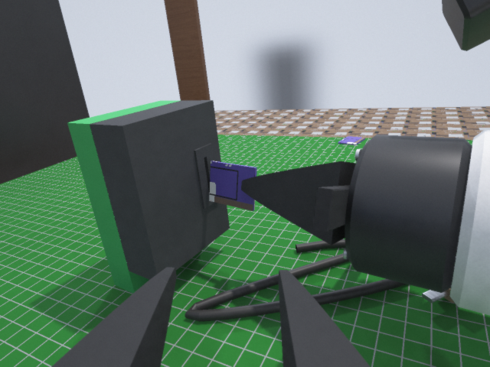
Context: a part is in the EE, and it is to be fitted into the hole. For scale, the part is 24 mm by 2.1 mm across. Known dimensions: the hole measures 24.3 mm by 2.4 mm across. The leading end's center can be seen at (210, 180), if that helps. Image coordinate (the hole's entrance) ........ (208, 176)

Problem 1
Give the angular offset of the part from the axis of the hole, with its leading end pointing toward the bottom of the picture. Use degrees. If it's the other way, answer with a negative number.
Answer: -1.5
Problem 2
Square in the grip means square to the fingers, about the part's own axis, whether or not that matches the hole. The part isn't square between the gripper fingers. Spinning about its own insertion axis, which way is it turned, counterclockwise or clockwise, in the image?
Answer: counterclockwise
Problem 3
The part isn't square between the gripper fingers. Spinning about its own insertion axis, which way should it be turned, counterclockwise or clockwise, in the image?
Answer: clockwise
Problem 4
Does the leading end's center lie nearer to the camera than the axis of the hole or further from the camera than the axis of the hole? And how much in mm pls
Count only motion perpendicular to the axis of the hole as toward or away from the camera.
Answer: 1.2 mm further
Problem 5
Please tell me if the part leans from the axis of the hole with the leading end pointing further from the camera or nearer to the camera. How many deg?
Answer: 2.6° further
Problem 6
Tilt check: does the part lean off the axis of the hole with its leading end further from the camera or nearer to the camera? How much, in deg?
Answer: 2.6° further
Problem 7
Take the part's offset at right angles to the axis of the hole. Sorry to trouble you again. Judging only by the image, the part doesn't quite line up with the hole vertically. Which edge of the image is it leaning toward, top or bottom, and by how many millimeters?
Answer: Bottom, 2.4 mm
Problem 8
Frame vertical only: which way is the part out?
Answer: Toward the bottom
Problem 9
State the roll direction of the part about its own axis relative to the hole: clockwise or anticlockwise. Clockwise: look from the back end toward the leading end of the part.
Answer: Clockwise
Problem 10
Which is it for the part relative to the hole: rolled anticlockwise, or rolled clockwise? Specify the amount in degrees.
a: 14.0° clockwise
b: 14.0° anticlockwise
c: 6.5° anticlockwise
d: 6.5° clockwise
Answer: a
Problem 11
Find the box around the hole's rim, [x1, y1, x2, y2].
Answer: [203, 156, 212, 195]
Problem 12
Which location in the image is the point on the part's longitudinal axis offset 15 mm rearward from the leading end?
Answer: (230, 184)
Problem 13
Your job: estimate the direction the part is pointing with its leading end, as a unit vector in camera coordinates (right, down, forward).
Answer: [-0.80, -0.15, 0.59]
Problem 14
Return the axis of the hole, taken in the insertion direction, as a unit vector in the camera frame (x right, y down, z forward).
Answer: [-0.82, -0.13, 0.55]
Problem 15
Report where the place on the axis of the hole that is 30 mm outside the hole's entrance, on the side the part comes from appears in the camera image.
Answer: (250, 182)
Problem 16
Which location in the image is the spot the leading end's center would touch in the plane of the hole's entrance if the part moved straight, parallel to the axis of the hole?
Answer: (208, 180)
